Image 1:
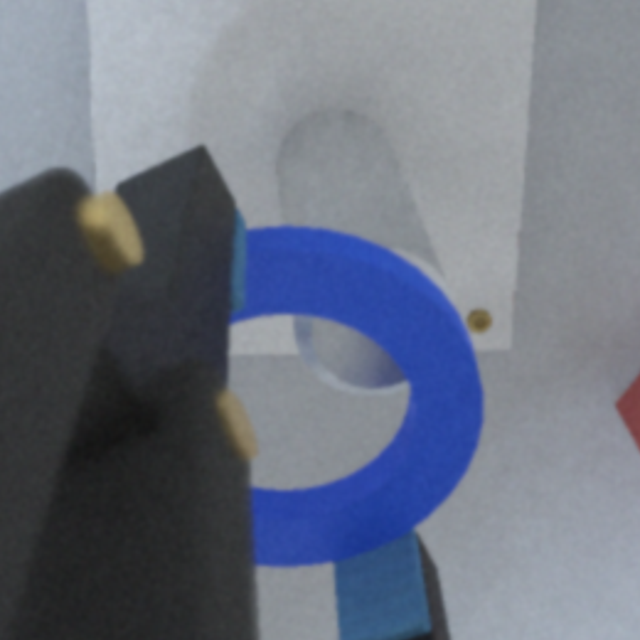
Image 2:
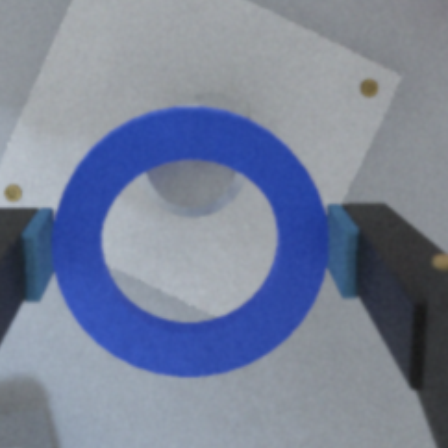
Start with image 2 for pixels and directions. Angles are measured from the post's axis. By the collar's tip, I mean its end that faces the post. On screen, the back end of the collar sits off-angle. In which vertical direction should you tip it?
Up
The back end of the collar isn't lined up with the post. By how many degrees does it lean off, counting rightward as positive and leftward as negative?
+6°
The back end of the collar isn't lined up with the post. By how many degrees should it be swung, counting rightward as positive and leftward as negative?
-6°
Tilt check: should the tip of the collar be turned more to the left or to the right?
right
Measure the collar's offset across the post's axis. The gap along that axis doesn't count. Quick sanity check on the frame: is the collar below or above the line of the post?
Below
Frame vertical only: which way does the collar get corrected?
Toward the top
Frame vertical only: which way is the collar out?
Toward the bottom
